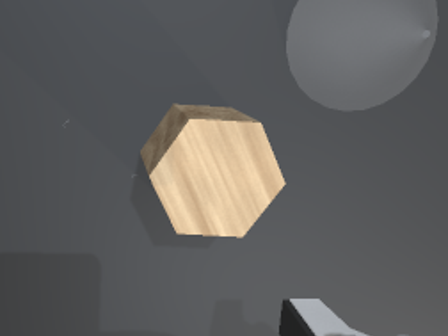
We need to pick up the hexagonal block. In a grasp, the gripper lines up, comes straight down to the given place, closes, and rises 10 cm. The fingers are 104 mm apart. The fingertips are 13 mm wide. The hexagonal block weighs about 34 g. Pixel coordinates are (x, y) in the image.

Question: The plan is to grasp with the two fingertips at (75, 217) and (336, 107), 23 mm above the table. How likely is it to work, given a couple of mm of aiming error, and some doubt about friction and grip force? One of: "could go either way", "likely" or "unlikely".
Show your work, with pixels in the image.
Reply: Way in: clear.
The fingers overlap it by 17 mm from their tips.
Width at the pads: 40 mm
Once gripped, the pads press on it head-on.
Weight: about 34 g
Center of mass: (205, 166), 2 mm horizontally from the middle of where it's gripped
The pads can hold that.
Answer: likely
